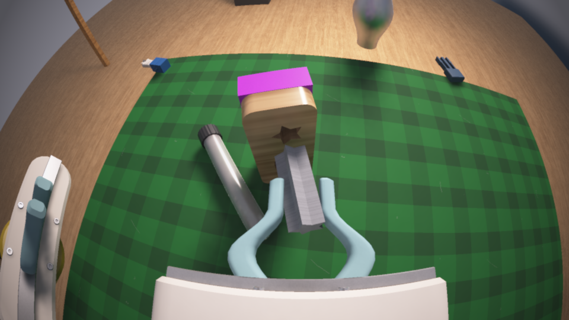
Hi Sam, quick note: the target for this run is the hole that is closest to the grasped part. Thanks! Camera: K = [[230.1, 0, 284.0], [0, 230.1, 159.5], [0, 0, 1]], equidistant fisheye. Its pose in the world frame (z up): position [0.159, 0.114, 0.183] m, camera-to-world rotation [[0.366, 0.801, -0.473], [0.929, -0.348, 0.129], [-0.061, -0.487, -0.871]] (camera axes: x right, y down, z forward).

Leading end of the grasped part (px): (291, 153)
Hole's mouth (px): (287, 134)

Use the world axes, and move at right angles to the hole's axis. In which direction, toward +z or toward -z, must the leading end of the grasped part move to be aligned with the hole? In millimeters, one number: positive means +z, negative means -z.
3.0

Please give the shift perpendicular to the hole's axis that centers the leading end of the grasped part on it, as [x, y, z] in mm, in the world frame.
[0.0, -0.1, 3.0]

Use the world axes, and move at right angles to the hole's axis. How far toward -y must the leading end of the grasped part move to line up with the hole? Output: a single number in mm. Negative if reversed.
0.1
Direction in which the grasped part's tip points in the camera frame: [-0.17, -0.82, 0.54]

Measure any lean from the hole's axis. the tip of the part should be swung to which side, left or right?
right

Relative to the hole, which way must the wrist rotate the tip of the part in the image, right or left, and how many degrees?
Right, 2 degrees

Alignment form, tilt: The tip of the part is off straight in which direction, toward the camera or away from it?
The tip is off straight by 3° away from the camera.

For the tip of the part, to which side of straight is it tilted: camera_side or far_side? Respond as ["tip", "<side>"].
["tip", "far_side"]

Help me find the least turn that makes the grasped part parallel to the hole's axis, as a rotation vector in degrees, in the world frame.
[1, 3, -2]
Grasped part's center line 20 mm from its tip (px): (298, 182)
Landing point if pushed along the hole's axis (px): (288, 137)

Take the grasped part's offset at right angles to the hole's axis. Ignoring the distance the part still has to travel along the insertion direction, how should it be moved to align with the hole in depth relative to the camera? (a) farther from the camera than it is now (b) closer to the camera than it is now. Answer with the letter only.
b
